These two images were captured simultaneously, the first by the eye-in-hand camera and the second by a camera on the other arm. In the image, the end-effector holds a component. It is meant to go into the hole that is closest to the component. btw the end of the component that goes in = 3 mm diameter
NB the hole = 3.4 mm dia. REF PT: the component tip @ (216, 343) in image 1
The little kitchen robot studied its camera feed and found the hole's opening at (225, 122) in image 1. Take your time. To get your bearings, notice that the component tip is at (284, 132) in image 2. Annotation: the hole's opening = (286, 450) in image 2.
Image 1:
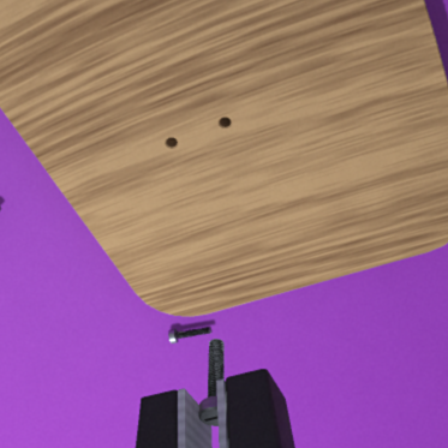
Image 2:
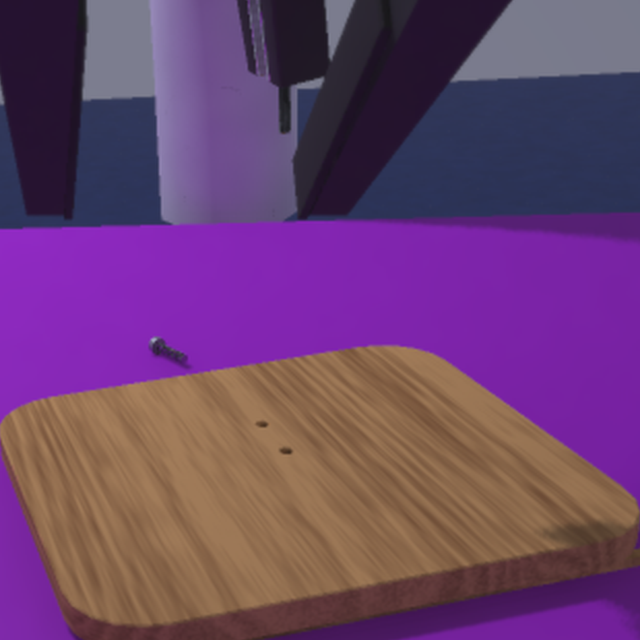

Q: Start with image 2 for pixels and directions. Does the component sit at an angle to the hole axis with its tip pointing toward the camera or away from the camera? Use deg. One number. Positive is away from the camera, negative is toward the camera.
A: +2
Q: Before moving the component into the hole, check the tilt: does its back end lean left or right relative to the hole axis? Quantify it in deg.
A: 0°
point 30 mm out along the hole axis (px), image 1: (223, 180)
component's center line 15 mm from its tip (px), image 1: (215, 408)
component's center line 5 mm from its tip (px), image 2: (284, 111)
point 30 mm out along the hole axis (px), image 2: (286, 344)
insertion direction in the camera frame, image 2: [0.09, 0.91, 0.40]
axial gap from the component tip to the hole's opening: 84 mm
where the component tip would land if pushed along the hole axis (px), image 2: (286, 450)
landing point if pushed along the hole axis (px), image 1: (225, 122)
